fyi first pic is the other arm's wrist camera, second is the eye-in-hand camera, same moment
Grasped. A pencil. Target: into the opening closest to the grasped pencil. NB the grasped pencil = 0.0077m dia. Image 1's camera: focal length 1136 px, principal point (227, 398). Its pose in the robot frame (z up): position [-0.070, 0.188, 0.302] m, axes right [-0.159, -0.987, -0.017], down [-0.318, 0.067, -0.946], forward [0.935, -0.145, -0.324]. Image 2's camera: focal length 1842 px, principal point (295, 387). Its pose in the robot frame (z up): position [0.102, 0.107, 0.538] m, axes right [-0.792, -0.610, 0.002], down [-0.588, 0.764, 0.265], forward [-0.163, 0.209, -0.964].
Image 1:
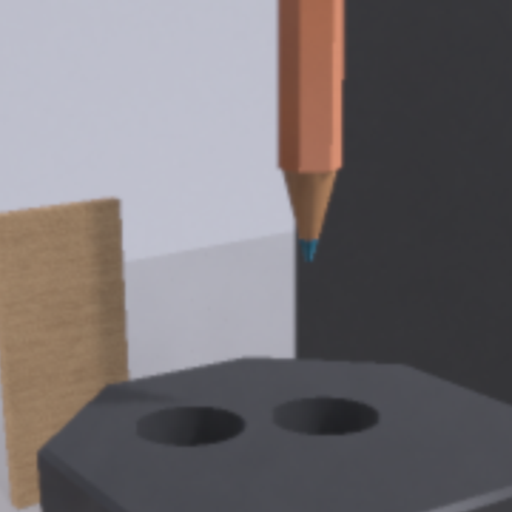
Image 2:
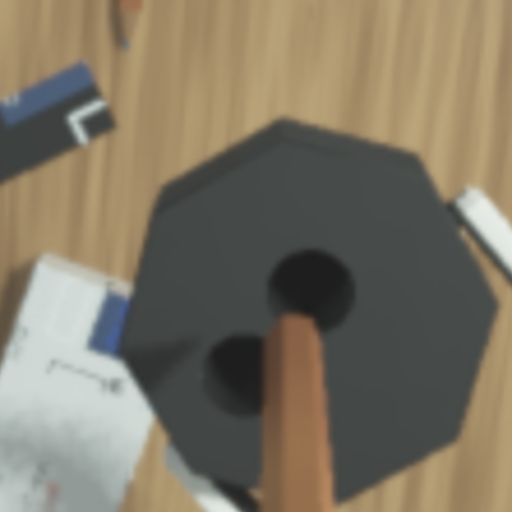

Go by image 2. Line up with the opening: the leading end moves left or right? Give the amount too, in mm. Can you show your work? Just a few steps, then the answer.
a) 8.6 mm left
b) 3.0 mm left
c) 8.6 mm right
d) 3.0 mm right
Leading end at (292, 320), opening at (311, 292)
Gap along the axis ≈ 19.5 mm
Pushed straight in, it lands at (292, 291)
Its miss has a component of 18.9 px left
Scale that way ≈ 6.31 px/mm
Offset = 18.9 / 6.31 = 3.0 mm
Answer: d
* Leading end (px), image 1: (308, 260)
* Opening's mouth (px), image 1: (324, 415)
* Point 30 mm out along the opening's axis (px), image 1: (327, 176)
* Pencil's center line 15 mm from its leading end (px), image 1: (309, 135)
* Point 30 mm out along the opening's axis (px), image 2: (314, 338)
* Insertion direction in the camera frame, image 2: [-0.01, -0.27, 0.96]
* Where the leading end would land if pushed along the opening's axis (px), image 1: (307, 410)
